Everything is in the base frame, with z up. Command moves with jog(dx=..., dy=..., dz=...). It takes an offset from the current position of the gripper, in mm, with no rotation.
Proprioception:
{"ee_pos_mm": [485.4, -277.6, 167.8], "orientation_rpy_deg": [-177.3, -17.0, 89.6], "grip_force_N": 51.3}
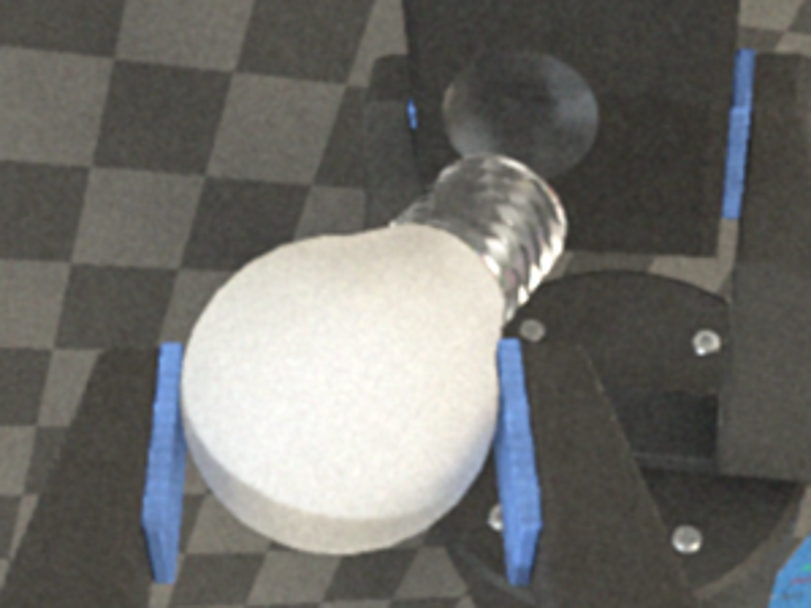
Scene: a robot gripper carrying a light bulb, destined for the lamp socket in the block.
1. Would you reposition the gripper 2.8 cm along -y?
jog(dx=0.0, dy=-28.0, dz=0.0)
